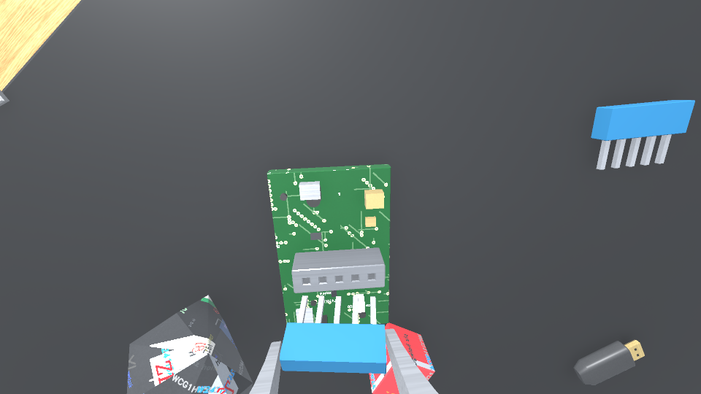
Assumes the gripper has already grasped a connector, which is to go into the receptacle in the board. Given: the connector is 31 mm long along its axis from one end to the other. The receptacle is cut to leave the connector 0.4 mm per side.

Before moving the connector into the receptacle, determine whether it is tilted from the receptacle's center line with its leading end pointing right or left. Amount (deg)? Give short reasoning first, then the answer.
Leading end at (338, 297)
30 mm back along its center line: (333, 363)
If it were straight, that would be at (341, 349)
The difference has a component of 9.4 px left
At about 2.62 px/mm, that's 9.4 / 2.62 = 3.6 mm
Its back end leans asin(3.6 / 30) = 7° that way, so its leading end points right
Answer: Right, 7°
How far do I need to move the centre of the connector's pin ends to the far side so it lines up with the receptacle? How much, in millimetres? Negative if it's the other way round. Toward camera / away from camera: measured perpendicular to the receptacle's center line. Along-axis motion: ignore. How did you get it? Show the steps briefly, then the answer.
Leading end at (338, 297), receptacle at (339, 279)
Gap along the axis ≈ 7.5 mm
Pushed straight in, it lands at (338, 287)
Its miss has a component of 8.6 px to the far side
Scale that way ≈ 1.72 px/mm
Offset = 8.6 / 1.72 = 5.0 mm
Answer: -5.0
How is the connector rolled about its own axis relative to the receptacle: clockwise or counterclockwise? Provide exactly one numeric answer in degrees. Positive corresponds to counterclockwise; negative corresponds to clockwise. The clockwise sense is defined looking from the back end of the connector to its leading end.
1
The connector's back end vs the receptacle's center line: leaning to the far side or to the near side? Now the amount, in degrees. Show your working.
Leading end at (338, 297)
30 mm back along its center line: (333, 363)
If it were straight, that would be at (341, 349)
The difference has a component of 15.9 px to the far side
At about 1.99 px/mm, that's 15.9 / 1.99 = 8.0 mm
Its back end leans asin(8.0 / 30) = 15° that way, so its leading end points to the near side
Answer: Far side, 15°
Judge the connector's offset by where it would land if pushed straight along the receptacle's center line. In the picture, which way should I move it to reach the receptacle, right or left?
right
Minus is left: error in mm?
-0.8 mm
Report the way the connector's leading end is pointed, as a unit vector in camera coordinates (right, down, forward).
[0.05, -0.58, 0.81]
